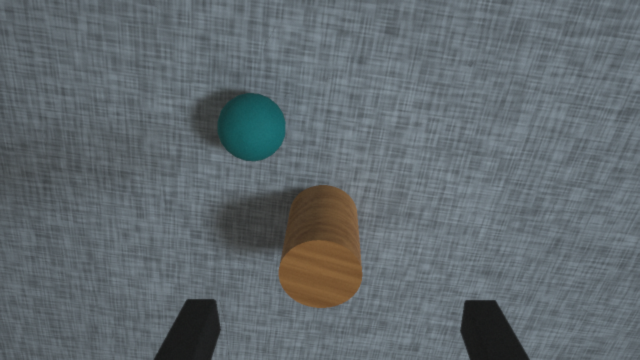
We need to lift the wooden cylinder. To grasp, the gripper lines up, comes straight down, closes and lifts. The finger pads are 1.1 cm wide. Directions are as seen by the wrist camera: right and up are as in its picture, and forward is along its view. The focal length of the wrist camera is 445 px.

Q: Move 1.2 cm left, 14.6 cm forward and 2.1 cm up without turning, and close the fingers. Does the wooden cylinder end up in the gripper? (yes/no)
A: no

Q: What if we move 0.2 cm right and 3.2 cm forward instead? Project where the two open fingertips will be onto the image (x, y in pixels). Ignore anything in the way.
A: (244, 286) and (435, 286)

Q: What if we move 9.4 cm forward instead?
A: (263, 255) and (398, 255)
